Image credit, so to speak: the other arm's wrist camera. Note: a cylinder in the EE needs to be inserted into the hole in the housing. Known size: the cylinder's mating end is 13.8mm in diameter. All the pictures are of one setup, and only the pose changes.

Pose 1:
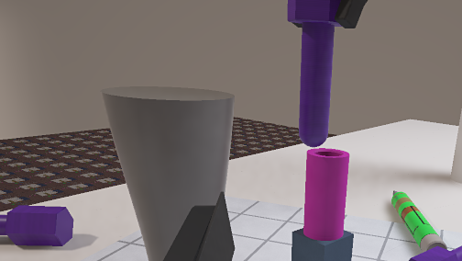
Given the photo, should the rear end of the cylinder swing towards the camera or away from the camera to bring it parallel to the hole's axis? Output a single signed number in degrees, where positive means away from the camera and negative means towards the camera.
0
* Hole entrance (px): (328, 152)

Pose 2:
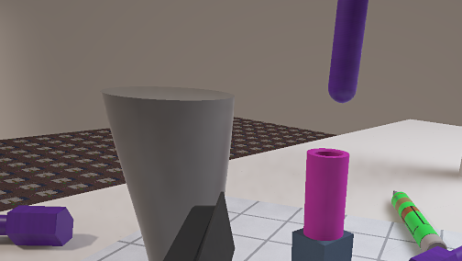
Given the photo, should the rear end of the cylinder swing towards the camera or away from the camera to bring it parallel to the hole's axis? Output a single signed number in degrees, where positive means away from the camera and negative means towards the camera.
-3
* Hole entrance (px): (328, 152)

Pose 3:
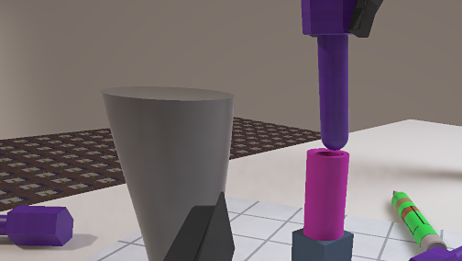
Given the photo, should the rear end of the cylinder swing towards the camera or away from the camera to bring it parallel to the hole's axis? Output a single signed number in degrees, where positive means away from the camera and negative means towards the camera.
3
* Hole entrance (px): (328, 152)

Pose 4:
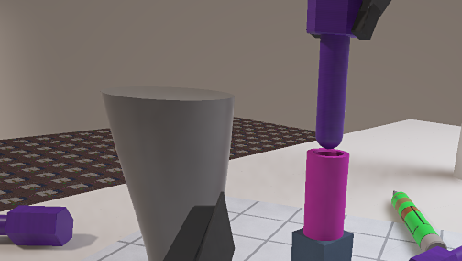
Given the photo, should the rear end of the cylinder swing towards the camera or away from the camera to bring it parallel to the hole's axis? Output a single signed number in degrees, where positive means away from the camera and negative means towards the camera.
0
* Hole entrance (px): (328, 152)

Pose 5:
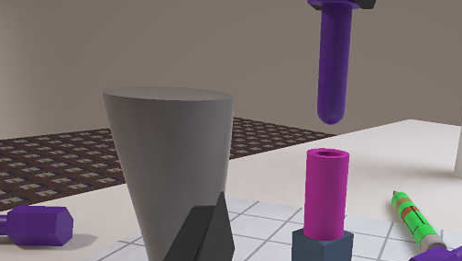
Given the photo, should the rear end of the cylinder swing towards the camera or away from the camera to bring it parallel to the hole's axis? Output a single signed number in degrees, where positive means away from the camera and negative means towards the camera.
0
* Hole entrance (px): (328, 152)

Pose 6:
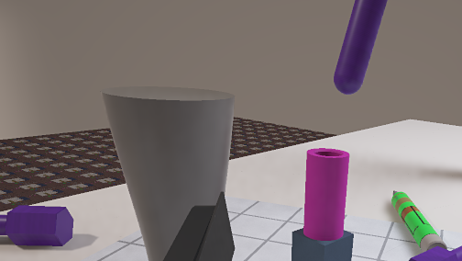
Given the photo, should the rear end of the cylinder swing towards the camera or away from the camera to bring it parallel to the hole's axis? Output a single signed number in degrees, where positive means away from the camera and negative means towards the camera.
-11
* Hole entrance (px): (328, 152)

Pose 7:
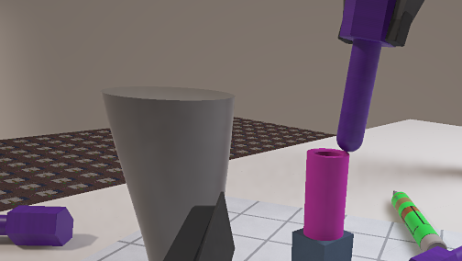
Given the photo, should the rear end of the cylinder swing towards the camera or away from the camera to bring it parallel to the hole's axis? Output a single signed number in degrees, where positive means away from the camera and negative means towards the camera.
-2
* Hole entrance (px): (328, 152)

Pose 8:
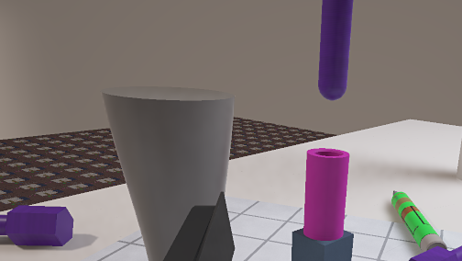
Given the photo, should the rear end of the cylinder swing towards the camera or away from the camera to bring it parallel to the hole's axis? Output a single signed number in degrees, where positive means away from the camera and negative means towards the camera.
0
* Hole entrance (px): (328, 152)
